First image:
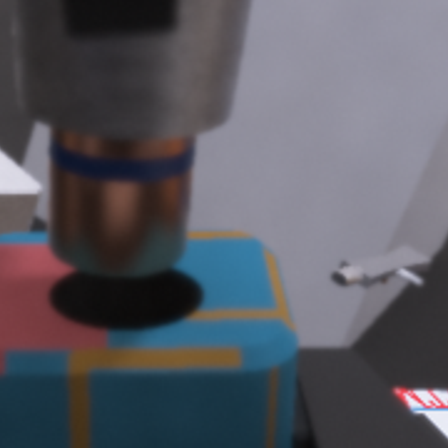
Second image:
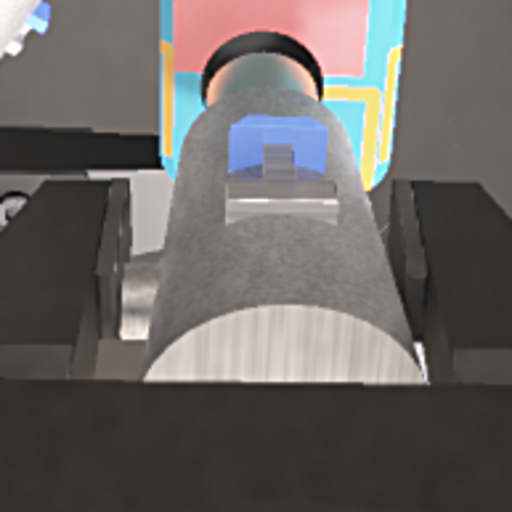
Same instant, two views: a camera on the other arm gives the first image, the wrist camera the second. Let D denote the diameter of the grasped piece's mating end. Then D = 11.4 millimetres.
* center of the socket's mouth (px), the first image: [126, 294]
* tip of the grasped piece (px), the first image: [116, 248]
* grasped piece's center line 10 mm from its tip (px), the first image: [123, 129]
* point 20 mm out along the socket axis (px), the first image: [124, 56]
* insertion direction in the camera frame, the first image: [0.02, 0.85, 0.52]
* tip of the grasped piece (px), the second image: [261, 99]
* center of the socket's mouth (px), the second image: [262, 88]
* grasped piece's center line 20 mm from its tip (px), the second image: [268, 209]
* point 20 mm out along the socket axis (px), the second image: [264, 182]
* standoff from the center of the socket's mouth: 4.2 mm
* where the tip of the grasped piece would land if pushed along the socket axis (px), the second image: [261, 81]
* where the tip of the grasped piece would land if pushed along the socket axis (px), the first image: [117, 295]
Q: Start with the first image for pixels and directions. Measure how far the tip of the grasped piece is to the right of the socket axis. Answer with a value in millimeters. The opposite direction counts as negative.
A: -0.8
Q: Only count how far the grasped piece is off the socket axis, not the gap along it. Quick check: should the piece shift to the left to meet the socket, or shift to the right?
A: It should shift to the right.
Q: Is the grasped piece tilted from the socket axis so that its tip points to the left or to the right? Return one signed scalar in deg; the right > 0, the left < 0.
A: -3
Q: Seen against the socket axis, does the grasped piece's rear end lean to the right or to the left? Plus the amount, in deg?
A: 3 degrees right
